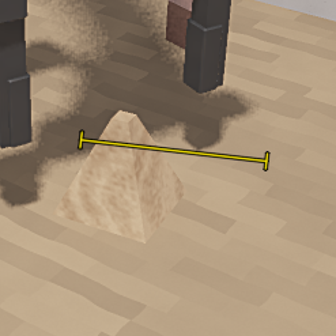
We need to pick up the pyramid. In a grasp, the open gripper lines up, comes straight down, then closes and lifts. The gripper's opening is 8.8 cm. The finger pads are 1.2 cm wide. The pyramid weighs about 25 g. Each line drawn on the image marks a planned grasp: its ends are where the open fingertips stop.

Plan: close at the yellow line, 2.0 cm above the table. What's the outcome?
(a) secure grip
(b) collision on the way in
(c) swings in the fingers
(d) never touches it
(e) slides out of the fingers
e
